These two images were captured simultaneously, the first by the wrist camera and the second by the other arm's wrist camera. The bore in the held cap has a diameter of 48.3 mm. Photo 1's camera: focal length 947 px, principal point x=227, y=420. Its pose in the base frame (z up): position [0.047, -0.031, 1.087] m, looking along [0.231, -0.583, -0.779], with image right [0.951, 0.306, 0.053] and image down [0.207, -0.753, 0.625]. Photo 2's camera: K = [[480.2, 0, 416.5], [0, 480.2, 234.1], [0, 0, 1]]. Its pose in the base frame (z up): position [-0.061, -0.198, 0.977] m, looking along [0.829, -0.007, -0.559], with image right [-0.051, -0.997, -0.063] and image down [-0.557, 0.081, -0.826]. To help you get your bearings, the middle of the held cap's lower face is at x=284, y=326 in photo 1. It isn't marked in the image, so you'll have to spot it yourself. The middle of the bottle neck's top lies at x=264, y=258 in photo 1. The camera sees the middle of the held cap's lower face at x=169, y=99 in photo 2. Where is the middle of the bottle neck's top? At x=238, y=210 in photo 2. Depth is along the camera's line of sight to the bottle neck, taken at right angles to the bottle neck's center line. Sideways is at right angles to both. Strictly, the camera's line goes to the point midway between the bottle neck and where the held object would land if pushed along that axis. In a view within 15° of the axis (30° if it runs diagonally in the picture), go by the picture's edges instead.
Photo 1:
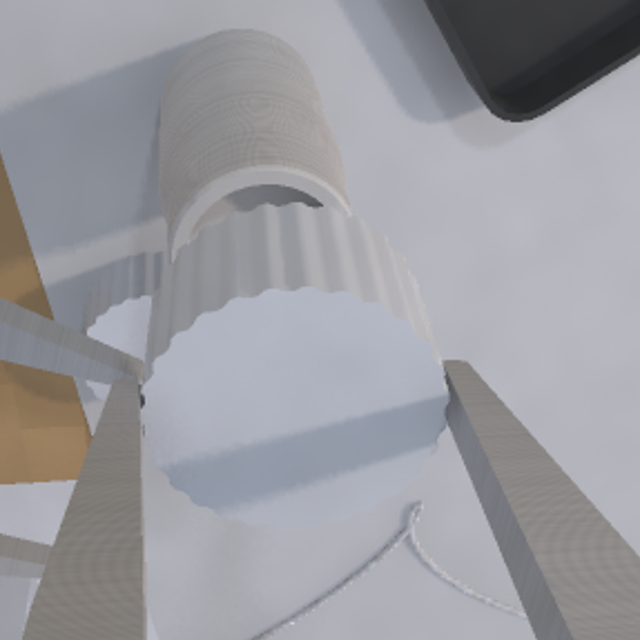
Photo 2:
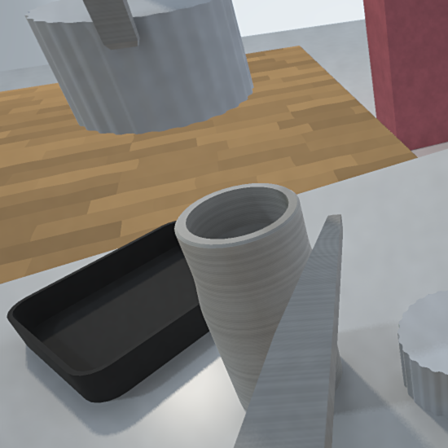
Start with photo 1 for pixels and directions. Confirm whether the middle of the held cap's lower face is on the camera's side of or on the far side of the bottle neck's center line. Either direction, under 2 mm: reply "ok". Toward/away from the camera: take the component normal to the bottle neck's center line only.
Camera's side
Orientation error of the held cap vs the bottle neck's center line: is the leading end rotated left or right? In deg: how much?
Right, 2.7 degrees
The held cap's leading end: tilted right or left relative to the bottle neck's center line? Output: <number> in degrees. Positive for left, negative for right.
-2.7
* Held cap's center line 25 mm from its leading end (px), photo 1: x=292, y=403
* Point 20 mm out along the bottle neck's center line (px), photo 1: x=272, y=301
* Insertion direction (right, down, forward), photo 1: [-0.05, -0.63, 0.78]
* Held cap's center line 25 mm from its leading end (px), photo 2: x=139, y=16
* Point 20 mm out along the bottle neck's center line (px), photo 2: x=223, y=163
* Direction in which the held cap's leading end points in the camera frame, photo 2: [0.04, 0.80, 0.60]
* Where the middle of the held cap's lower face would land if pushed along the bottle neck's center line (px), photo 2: x=211, y=216
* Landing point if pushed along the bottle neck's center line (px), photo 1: x=265, y=221
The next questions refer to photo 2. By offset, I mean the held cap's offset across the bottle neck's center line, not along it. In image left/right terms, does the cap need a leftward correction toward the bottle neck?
No
